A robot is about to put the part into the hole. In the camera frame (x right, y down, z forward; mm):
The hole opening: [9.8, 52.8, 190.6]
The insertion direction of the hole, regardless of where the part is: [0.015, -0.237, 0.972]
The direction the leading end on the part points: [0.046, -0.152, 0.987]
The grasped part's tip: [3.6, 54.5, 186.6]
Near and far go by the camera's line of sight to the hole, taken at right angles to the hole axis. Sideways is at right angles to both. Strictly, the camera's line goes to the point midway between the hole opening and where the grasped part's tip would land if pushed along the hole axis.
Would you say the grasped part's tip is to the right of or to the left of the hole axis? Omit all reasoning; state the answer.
Left
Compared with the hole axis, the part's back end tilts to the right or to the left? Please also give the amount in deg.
Left, 2 degrees
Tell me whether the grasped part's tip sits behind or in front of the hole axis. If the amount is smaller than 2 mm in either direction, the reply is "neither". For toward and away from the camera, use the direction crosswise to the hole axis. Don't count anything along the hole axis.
neither
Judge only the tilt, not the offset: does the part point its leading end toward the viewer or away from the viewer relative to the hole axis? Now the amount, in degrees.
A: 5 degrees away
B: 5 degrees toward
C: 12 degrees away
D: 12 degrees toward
A
